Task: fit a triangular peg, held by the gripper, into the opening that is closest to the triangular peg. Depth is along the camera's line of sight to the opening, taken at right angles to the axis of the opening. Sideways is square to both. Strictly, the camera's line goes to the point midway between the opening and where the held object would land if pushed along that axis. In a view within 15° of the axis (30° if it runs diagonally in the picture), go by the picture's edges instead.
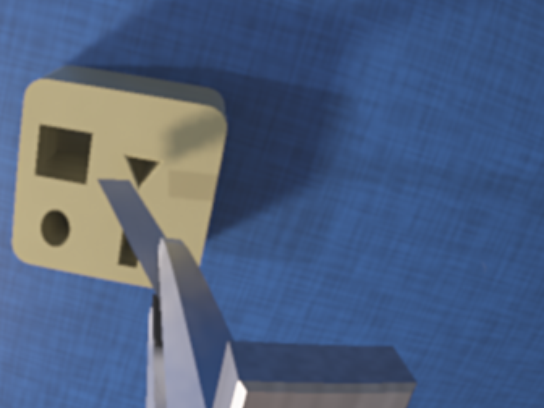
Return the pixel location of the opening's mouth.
(142, 168)

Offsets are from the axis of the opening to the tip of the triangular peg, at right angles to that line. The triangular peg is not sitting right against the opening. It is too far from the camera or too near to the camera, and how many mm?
Too far from the camera, by 6.6 mm.

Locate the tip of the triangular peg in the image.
(112, 188)

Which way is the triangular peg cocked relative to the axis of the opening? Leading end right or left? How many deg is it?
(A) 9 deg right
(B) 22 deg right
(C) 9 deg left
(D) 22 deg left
D

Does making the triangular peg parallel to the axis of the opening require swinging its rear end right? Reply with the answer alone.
No

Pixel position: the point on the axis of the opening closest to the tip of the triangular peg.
(137, 180)

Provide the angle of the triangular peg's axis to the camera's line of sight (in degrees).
27 deg

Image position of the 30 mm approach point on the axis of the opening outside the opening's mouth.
(131, 195)

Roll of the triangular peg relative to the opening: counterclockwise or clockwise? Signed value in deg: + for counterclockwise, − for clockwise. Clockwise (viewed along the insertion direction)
2

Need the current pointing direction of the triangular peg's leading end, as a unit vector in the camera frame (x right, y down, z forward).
[-0.28, -0.35, 0.89]
